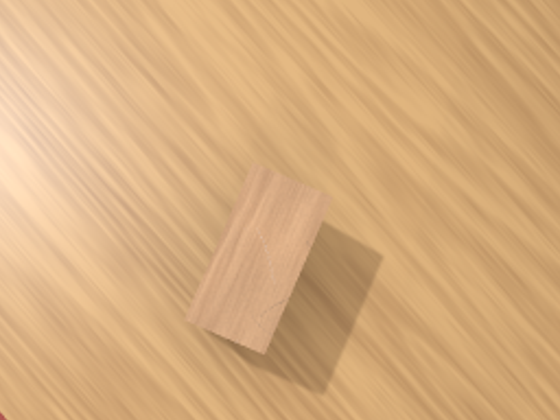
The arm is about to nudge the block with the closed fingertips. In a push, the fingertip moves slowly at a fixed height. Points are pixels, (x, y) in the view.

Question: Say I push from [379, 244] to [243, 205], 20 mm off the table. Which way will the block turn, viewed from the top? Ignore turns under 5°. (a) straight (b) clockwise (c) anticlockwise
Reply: c
